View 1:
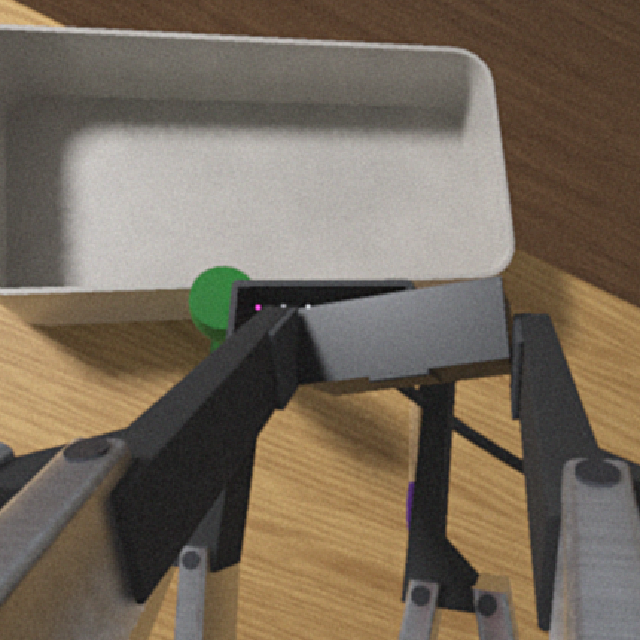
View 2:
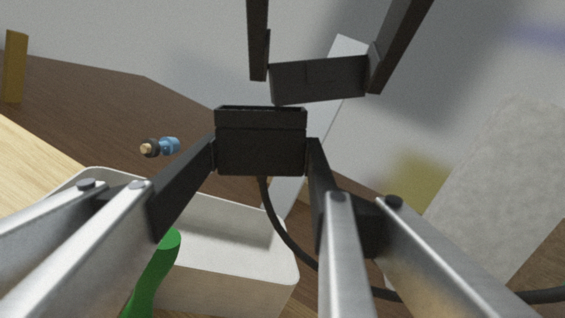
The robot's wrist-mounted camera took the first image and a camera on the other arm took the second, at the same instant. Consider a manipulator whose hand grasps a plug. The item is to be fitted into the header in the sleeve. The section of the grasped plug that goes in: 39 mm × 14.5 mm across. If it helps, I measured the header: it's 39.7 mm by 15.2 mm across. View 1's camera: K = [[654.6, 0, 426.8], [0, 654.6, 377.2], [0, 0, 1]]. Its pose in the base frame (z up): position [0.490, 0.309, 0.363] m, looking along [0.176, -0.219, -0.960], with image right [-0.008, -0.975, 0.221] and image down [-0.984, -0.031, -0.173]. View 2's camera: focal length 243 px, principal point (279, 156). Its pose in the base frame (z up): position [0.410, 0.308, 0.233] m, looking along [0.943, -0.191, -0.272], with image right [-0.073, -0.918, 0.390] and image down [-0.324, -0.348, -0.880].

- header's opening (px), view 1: (317, 318)
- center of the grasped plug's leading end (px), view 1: (420, 351)
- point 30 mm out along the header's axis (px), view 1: (264, 275)
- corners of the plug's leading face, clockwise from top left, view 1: (332, 331), (510, 304), (517, 373), (335, 396)
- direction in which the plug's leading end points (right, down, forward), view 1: [0.27, 0.17, 0.95]
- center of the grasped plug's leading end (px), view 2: (316, 100)
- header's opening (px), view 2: (261, 108)
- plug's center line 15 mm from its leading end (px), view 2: (314, 64)
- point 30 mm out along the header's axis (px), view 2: (261, 39)
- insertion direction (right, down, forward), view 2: [-0.03, 0.95, 0.32]
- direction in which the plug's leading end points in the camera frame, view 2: [0.09, 0.94, 0.32]
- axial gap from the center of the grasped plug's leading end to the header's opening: 5.1 mm
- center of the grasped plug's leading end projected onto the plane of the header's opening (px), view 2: (315, 111)
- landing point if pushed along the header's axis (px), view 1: (424, 356)

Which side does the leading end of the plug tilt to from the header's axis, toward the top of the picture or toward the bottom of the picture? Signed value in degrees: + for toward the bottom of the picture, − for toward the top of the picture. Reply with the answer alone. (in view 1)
0

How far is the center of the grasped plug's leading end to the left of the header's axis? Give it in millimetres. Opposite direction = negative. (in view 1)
-24.3

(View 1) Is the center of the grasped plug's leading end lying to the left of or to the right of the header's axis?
right

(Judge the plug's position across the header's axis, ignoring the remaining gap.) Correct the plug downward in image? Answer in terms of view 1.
No

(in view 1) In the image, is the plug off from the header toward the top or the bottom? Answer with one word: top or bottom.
bottom

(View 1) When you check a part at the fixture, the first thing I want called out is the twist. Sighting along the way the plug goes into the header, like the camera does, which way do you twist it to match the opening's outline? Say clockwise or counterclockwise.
clockwise

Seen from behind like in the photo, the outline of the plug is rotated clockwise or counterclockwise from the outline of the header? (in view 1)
counterclockwise

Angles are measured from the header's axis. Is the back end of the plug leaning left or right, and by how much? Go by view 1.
Left, 7°

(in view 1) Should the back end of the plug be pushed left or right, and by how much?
Right, 7°

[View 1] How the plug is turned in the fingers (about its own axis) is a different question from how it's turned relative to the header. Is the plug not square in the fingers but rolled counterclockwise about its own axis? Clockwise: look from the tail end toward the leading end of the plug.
yes

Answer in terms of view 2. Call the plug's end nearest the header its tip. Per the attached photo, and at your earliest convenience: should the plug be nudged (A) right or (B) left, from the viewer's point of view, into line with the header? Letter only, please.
B

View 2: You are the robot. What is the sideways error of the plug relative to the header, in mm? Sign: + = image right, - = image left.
+25.1 mm
